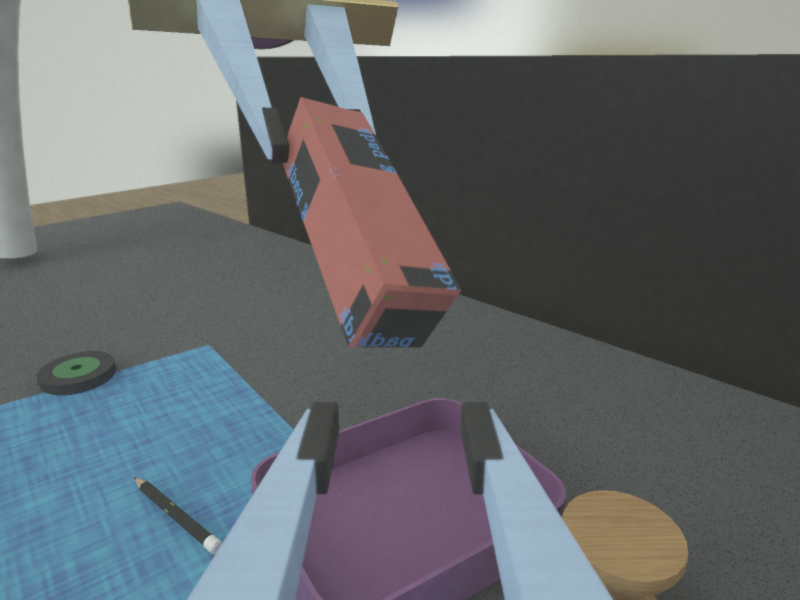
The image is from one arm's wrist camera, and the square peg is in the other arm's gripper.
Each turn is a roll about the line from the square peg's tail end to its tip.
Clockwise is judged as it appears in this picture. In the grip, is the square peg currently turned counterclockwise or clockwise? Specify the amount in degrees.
14° clockwise
